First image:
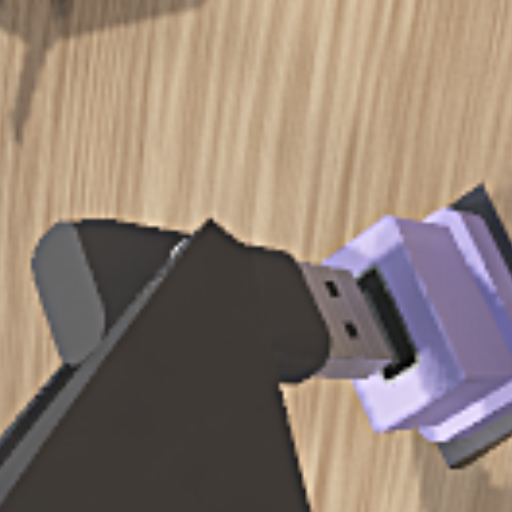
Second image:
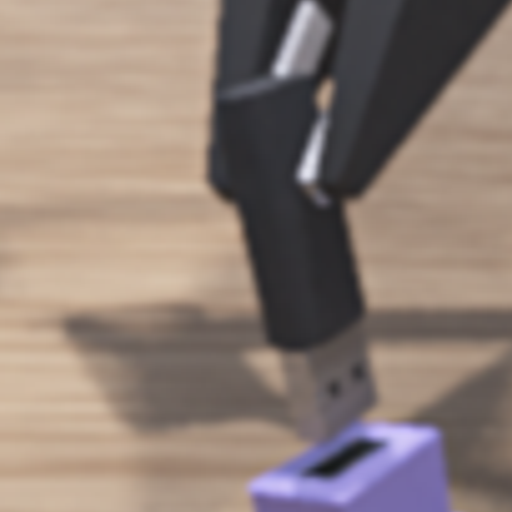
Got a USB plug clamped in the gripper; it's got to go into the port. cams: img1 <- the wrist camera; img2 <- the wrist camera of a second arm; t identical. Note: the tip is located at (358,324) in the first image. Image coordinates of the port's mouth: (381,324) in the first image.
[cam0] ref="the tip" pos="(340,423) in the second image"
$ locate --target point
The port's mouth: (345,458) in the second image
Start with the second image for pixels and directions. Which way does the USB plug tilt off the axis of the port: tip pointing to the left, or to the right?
Right

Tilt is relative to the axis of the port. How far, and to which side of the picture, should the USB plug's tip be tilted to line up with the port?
3° to the left
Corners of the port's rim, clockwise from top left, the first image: (345,288), (375,266), (418,362), (386,382)
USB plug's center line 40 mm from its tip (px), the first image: (84,293)
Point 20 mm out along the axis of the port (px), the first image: (268,321)
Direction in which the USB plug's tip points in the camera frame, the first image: [0.49, 0.11, 0.87]
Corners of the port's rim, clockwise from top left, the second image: (298,476), (358,437), (391,440), (331,480)
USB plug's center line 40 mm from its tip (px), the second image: (266,100)
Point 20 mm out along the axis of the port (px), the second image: (318,301)
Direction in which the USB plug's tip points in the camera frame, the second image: [0.23, 0.91, 0.35]
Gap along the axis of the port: 5 mm
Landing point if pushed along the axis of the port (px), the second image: (345,458)
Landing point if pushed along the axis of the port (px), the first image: (381,324)
